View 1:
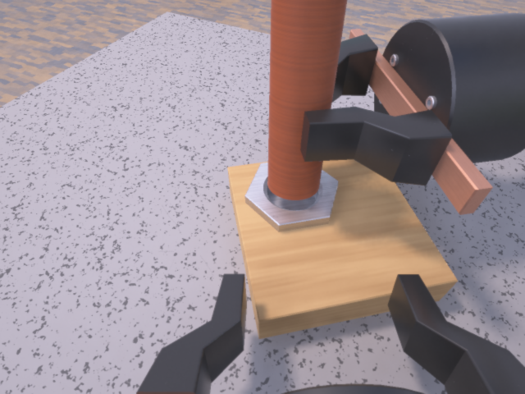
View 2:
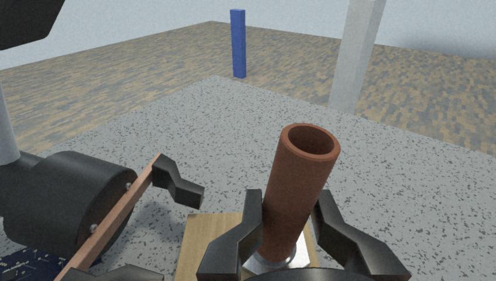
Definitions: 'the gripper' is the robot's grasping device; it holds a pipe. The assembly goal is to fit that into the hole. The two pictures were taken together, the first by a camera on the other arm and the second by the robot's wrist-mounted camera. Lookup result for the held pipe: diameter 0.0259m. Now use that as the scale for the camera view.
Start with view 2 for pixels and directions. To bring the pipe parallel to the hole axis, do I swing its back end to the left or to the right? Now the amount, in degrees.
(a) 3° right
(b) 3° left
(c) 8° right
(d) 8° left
d

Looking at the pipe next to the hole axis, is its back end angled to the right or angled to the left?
right

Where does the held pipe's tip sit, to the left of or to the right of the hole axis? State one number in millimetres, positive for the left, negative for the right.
0.1

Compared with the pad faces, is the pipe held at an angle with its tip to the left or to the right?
left
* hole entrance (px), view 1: (292, 187)
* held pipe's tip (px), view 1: (293, 183)
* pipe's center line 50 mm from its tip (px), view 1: (301, 84)
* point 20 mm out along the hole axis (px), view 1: (296, 158)
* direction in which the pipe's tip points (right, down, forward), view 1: [-0.01, 0.75, 0.67]
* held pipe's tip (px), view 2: (273, 241)
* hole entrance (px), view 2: (273, 244)
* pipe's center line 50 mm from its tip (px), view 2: (291, 191)
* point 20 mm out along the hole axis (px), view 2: (274, 226)
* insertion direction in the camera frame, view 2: [0.01, 0.80, 0.60]
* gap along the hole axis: 3.3 mm
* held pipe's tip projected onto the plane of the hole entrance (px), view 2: (273, 244)
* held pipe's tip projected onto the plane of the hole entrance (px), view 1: (292, 187)

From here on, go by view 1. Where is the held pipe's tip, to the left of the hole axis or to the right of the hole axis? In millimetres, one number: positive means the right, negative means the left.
0.0
